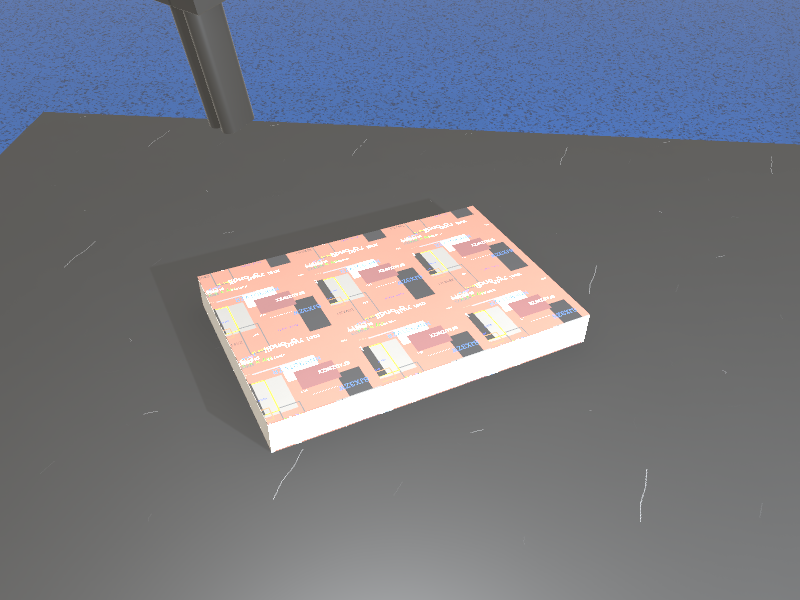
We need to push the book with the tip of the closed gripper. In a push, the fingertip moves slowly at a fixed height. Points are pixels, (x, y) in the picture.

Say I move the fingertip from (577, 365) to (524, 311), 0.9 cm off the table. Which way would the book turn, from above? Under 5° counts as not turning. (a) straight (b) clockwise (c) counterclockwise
c
